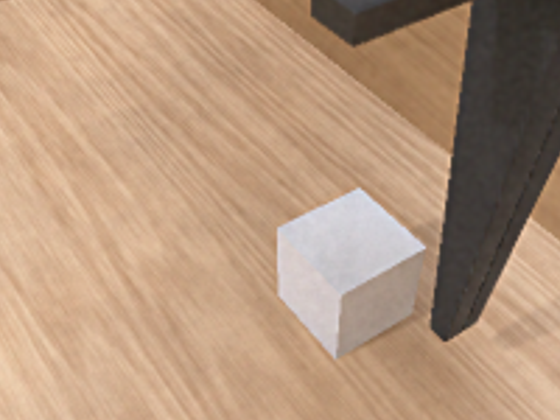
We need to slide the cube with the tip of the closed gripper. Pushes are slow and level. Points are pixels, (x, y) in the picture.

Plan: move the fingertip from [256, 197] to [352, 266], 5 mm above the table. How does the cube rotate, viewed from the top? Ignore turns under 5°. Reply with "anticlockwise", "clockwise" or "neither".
clockwise

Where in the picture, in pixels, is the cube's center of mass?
[347, 273]

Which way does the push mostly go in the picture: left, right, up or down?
right
